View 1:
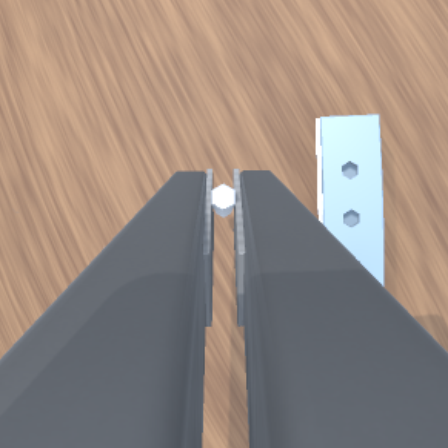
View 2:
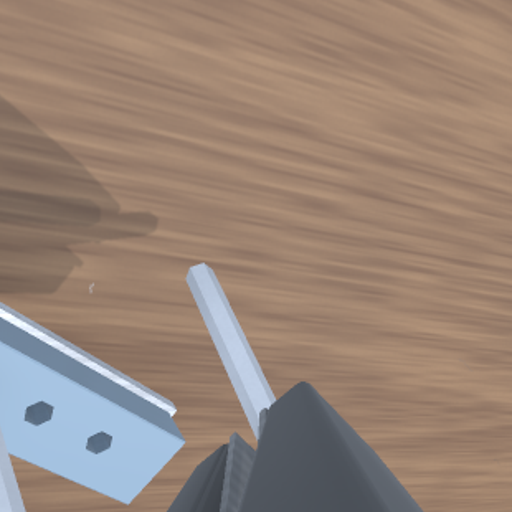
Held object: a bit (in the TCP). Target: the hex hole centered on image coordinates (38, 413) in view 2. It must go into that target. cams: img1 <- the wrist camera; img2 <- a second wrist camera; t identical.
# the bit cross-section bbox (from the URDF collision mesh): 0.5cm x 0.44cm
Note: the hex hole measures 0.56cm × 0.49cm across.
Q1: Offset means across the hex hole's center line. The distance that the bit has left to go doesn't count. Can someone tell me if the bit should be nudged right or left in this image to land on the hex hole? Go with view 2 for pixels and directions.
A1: It should be nudged left.

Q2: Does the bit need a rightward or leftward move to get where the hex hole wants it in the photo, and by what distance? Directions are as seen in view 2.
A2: Leftward, 36.5 mm

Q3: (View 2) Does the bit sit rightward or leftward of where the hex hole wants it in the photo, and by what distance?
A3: Rightward, 36.5 mm

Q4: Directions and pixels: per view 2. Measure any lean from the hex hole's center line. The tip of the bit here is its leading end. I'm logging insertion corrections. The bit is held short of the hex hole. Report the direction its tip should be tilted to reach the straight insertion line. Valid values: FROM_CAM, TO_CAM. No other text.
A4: FROM_CAM

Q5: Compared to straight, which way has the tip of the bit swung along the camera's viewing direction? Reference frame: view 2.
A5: Toward the camera

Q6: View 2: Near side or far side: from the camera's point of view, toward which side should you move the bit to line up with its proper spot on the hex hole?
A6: Far side

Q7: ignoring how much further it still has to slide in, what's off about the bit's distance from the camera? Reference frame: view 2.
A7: it's too close

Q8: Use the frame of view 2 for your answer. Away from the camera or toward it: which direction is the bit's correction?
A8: Away from the camera.

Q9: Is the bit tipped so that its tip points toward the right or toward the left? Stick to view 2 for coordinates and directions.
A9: Its tip points toward the right.
